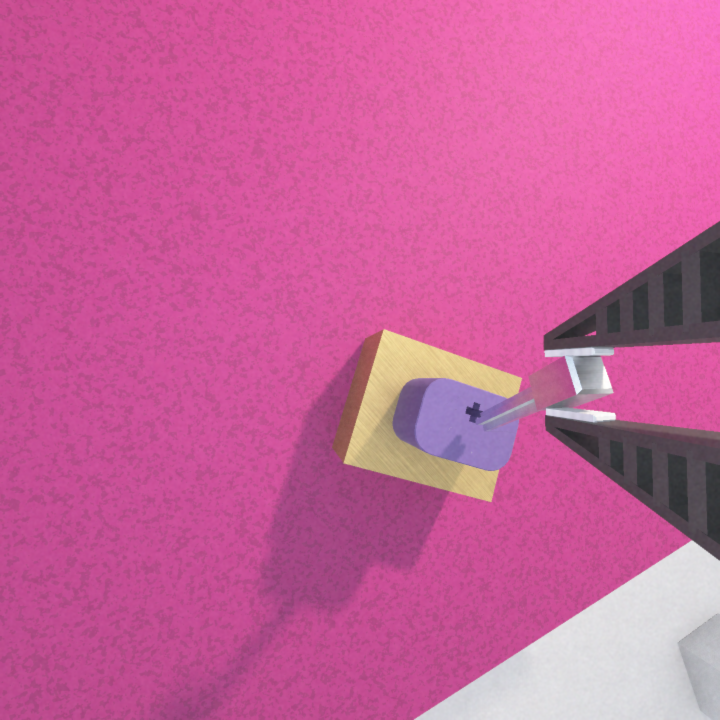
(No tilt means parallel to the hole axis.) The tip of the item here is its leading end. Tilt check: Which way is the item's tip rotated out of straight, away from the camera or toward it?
The tip is rotated 8° away from the camera.

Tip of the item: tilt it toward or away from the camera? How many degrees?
Toward, 8°

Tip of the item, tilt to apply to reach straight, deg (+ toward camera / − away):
8°

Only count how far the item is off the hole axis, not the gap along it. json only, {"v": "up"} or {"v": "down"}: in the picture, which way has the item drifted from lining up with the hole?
{"v": "down"}

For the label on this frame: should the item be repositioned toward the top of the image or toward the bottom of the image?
Top

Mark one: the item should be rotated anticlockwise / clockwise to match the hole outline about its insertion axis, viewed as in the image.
clockwise

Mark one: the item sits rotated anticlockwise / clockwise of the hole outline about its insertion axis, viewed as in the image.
anticlockwise

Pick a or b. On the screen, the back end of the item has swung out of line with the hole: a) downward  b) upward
b

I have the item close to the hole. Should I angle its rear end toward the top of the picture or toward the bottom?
Bottom
